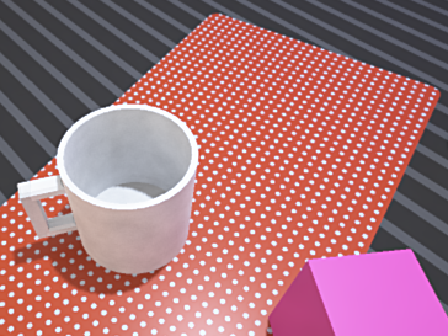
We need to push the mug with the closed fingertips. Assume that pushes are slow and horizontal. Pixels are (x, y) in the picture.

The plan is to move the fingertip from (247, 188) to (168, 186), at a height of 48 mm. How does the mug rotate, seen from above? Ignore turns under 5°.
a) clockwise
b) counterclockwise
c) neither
c
